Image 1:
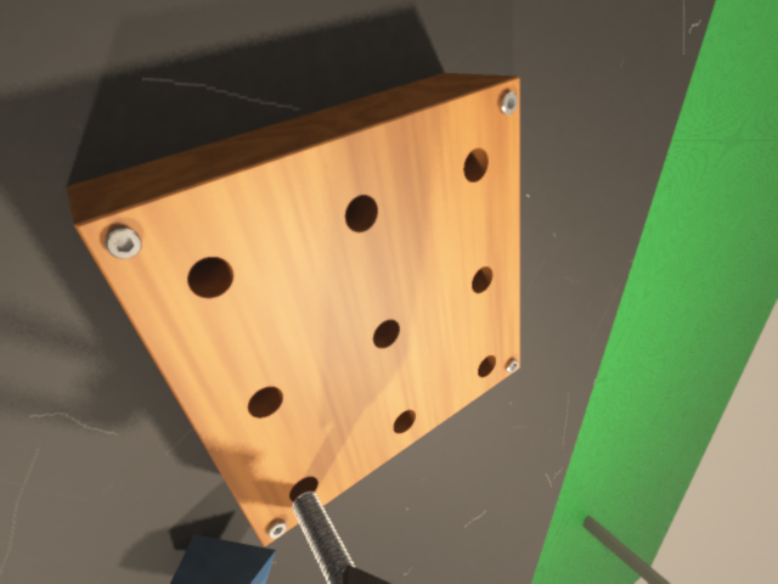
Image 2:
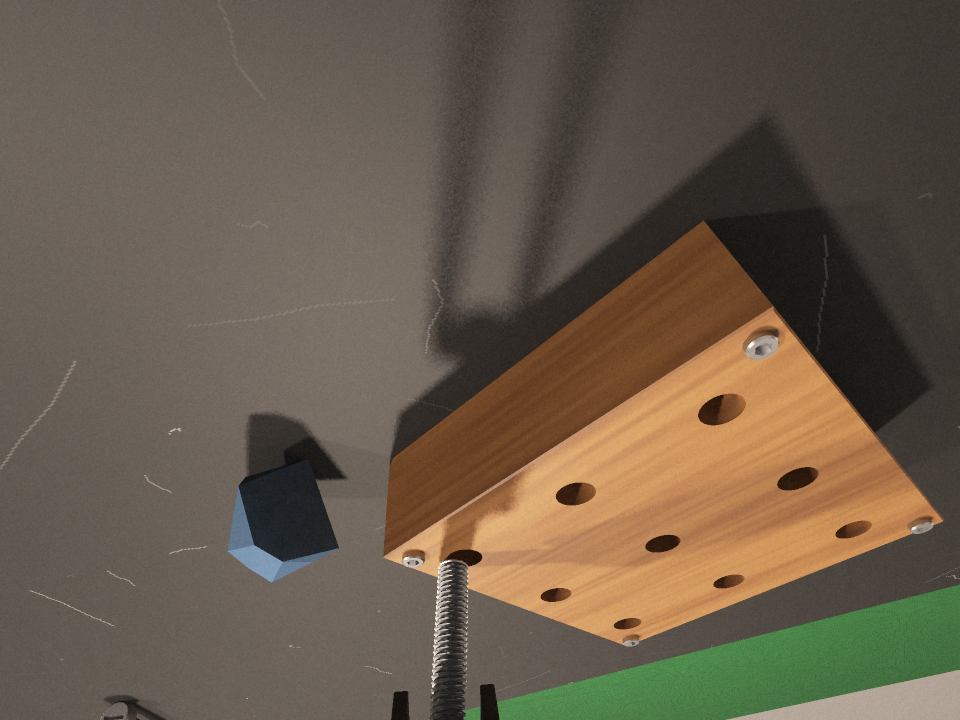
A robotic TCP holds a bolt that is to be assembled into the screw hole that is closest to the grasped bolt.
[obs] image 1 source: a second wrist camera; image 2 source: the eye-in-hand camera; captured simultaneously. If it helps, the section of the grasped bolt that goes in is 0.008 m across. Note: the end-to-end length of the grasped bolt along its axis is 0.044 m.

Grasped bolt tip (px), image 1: [304, 500]
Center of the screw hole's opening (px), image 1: [304, 489]
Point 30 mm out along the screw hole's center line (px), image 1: [355, 573]
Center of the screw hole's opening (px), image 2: [464, 558]
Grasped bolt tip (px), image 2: [453, 565]
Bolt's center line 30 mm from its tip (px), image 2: [448, 698]
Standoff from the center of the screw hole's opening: 1 mm
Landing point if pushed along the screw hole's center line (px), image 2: [453, 561]
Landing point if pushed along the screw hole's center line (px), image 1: [302, 497]
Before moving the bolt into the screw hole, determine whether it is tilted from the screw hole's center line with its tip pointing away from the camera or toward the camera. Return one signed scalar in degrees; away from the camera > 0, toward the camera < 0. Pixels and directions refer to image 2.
0
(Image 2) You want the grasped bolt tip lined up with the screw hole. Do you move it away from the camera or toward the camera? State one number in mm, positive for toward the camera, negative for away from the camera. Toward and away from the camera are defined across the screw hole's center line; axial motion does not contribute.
1
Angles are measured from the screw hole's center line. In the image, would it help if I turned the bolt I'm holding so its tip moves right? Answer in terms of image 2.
No
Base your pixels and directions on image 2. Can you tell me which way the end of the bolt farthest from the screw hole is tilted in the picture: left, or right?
Left
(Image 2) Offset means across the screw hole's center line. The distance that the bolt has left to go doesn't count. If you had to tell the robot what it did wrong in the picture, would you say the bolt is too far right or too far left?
I'd say it's too far left.
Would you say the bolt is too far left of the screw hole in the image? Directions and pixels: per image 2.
Yes
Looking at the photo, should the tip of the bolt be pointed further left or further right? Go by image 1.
It should be pointed further left.
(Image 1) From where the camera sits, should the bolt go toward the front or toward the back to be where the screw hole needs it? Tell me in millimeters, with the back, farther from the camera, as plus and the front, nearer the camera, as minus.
-3 mm
